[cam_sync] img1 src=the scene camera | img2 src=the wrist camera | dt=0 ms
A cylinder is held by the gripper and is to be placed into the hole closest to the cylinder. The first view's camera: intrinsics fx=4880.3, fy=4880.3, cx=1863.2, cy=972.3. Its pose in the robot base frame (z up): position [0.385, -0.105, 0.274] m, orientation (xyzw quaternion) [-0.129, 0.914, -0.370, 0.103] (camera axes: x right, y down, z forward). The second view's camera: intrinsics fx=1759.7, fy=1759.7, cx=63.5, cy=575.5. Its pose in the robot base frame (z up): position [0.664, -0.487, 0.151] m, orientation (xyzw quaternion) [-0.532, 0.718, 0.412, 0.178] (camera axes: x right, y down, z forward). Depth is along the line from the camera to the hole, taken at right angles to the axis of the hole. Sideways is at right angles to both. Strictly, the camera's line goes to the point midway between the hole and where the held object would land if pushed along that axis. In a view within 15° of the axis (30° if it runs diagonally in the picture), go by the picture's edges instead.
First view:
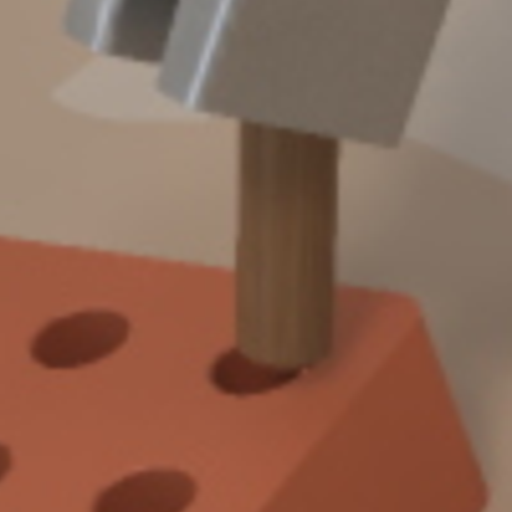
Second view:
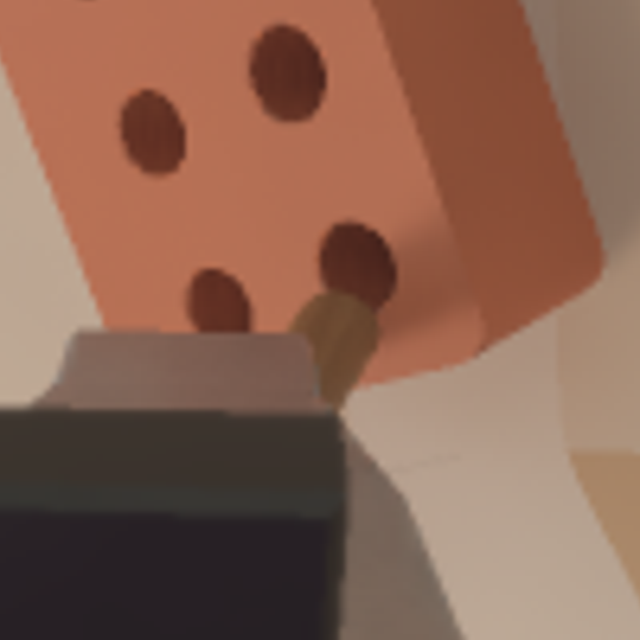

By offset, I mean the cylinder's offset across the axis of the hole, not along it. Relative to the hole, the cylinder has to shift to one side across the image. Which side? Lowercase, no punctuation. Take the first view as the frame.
left
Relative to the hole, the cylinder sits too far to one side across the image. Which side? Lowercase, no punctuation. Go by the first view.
right
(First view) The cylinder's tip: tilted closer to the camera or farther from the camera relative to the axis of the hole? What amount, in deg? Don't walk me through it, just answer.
3.8° closer
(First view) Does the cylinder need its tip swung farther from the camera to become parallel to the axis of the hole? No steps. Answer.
yes
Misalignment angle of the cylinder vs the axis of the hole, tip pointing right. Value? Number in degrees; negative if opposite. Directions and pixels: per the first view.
-20.2
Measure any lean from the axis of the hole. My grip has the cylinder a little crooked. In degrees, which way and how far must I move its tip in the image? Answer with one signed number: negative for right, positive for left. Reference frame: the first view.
-20.2°
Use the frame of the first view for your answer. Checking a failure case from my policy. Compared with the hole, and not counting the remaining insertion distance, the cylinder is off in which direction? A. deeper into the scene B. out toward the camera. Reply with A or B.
B
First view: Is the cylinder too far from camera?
No
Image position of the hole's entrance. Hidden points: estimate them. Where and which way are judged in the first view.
(259, 362)
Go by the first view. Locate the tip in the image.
(283, 355)
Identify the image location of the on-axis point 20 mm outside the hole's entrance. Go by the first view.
(184, 177)
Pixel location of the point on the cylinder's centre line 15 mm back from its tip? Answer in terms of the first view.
(287, 199)
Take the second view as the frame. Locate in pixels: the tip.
(340, 326)
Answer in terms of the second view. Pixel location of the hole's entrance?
(355, 268)
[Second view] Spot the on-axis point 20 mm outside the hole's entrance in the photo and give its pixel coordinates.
(218, 336)
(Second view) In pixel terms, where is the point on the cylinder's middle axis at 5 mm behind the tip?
(325, 349)
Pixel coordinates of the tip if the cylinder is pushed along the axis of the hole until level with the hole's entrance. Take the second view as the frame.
(358, 317)
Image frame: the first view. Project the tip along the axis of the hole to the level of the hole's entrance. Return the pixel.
(293, 380)
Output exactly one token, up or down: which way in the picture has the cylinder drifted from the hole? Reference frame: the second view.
down
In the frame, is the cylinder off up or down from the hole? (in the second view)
down
